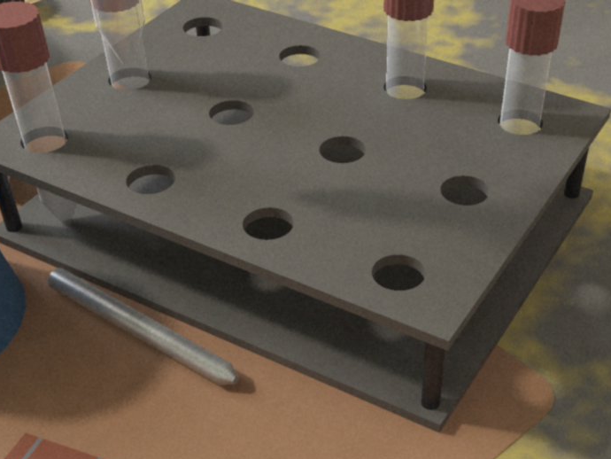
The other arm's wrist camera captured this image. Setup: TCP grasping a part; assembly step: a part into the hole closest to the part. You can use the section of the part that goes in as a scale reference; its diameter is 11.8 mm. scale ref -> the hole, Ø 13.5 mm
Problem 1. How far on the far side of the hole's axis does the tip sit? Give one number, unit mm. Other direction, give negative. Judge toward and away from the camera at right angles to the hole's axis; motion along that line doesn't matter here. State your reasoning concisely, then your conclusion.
Tip at (127, 62), hole at (150, 179)
Gap along the axis ≈ 35.9 mm
Pushed straight in, it lands at (149, 179)
Its miss has a component of 0.4 px to the near side
Scale that way ≈ 2.13 px/mm
Offset = 0.4 / 2.13 = 0.2 mm
Answer: -0.2

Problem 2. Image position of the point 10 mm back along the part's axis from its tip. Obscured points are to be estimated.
(120, 24)

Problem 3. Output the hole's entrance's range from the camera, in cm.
27.4 cm

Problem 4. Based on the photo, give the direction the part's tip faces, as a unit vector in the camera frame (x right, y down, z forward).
[-0.01, 0.70, 0.71]

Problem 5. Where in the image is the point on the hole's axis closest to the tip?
(128, 61)
